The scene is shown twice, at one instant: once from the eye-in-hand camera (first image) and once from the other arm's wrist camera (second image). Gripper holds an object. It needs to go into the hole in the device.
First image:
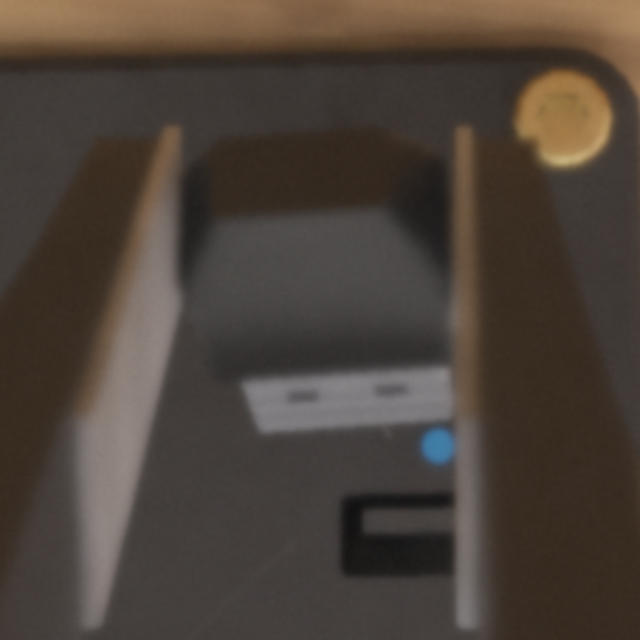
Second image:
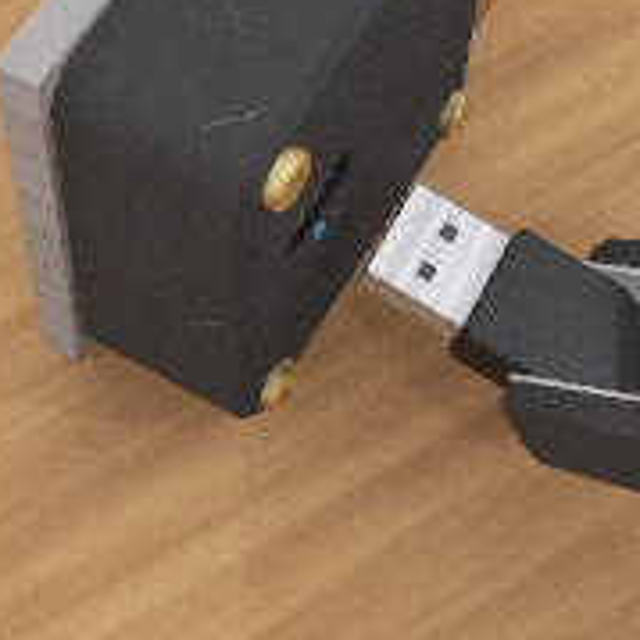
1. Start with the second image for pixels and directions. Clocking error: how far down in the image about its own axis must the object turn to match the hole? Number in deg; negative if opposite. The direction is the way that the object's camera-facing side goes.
-2
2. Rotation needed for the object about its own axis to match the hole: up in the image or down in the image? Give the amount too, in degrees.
up, 2°
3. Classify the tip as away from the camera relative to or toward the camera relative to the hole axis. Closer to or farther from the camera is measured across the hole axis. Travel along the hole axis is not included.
away
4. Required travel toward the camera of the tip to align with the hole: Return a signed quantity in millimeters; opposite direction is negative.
+9.6
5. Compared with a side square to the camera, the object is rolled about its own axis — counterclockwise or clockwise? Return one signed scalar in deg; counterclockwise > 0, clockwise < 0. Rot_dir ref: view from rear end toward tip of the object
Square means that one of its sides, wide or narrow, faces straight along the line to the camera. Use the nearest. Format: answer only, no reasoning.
-26
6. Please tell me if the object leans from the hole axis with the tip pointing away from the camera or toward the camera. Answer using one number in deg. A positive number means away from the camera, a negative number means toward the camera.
-13
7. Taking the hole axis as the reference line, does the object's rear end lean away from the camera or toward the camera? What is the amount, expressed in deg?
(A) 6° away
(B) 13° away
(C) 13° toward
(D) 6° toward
B
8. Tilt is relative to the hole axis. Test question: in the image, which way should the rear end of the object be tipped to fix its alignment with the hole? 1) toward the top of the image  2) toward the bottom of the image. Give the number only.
1
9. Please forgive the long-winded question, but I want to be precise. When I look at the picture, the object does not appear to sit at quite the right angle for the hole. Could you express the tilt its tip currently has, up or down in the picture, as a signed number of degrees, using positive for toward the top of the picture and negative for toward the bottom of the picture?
+4°
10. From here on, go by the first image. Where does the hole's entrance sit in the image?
[439, 534]
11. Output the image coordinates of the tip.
[355, 391]
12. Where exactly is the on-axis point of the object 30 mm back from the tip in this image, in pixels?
[302, 182]
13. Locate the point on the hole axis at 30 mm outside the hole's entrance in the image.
[430, 492]
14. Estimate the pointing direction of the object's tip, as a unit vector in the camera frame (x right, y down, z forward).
[0.06, 0.55, 0.83]
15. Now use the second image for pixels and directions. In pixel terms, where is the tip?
[385, 231]
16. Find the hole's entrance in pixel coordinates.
[318, 203]
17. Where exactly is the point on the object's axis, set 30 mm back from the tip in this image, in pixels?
[629, 377]
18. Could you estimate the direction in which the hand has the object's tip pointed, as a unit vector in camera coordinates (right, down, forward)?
[-0.86, -0.51, 0.04]
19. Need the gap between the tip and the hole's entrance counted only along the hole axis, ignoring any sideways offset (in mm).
5.7 mm
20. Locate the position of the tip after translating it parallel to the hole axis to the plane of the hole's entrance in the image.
[339, 208]
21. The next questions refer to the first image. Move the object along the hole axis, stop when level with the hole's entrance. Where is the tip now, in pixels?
[359, 402]
